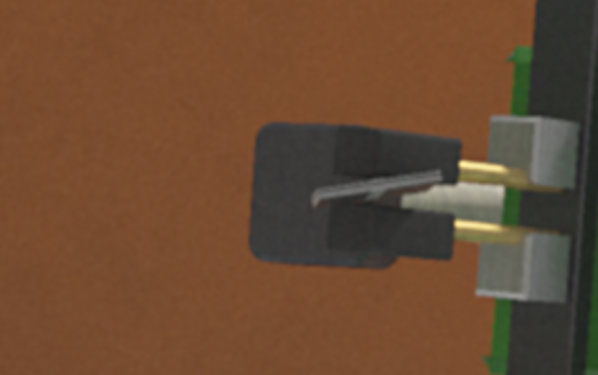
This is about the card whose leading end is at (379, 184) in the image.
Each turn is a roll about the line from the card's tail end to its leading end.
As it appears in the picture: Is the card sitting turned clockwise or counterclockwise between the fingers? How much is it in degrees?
14 deg counterclockwise
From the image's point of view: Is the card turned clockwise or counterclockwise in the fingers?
Counterclockwise
